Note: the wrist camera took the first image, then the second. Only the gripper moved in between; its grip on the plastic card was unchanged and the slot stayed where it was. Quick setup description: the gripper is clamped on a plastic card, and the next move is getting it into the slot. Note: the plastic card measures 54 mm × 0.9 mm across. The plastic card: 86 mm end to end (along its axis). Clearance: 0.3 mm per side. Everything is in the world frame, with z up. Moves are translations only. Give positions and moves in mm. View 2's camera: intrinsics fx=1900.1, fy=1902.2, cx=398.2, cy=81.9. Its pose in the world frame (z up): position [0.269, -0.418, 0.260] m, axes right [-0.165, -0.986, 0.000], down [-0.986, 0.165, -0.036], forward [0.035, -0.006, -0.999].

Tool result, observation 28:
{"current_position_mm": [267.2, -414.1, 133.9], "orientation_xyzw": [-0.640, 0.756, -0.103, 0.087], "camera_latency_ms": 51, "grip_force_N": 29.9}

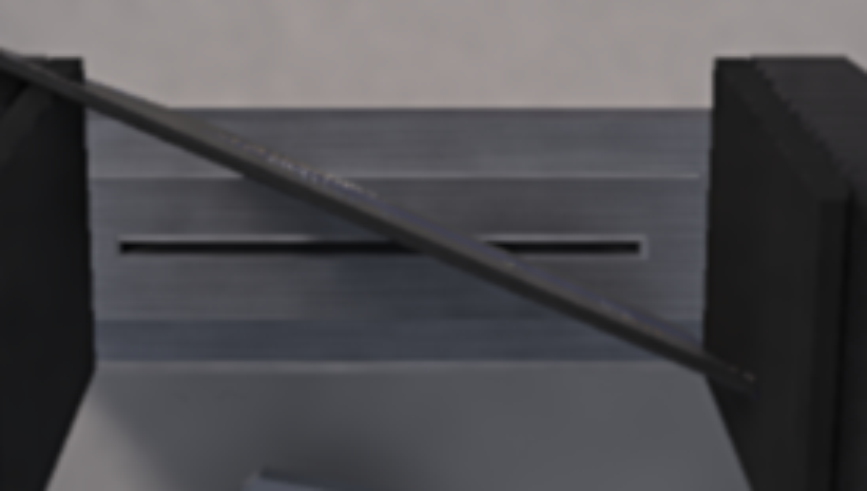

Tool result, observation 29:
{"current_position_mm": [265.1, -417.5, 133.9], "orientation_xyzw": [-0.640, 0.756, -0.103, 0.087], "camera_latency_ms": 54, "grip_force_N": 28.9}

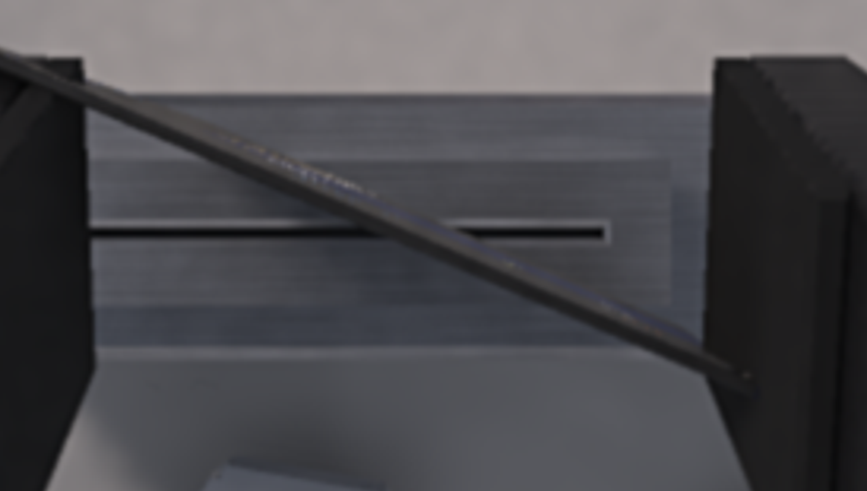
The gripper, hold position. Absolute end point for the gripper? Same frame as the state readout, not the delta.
[265.1, -417.5, 133.9]

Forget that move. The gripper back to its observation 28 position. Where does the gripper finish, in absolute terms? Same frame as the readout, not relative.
[267.2, -414.1, 133.9]

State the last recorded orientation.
[-0.640, 0.756, -0.103, 0.087]
